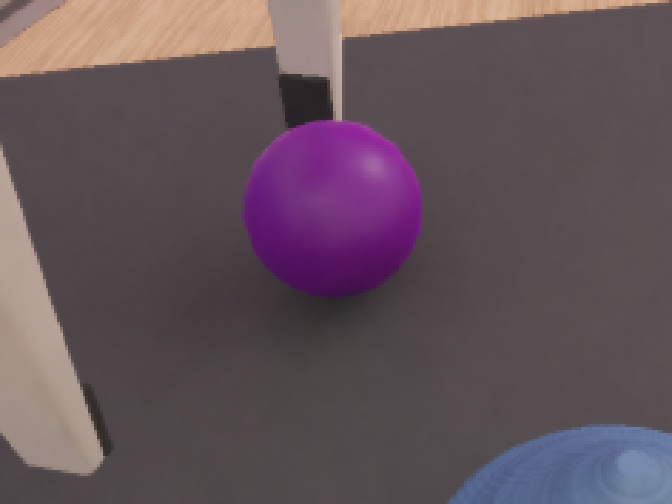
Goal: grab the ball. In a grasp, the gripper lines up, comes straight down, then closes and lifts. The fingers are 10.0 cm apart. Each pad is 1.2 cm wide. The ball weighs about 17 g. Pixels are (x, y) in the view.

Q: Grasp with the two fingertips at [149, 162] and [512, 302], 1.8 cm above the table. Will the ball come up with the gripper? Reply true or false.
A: true
